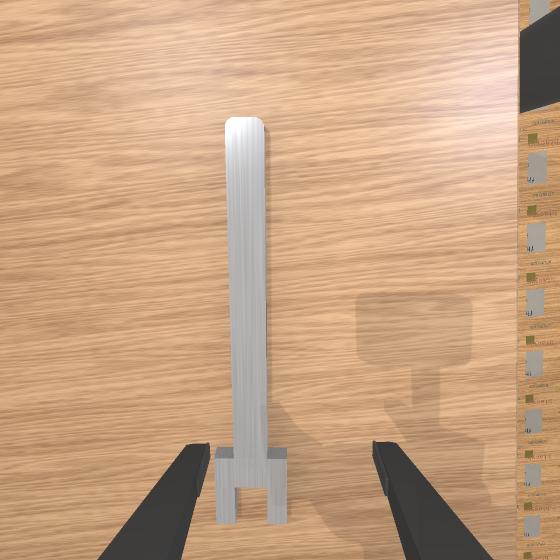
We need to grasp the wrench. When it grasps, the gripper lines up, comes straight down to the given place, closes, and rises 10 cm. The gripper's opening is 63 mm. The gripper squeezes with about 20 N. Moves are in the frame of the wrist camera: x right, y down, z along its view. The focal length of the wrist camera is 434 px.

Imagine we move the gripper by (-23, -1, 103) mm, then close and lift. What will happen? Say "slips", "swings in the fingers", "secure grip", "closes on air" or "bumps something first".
secure grip

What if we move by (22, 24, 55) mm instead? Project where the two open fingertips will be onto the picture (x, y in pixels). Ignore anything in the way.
(270, 454) and (393, 452)

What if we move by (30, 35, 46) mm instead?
(285, 484) and (413, 483)

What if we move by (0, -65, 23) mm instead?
(218, 283) and (361, 281)

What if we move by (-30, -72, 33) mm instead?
(157, 267) and (292, 264)

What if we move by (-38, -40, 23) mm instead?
(133, 338) and (275, 336)

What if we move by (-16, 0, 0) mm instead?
(170, 449) and (332, 448)
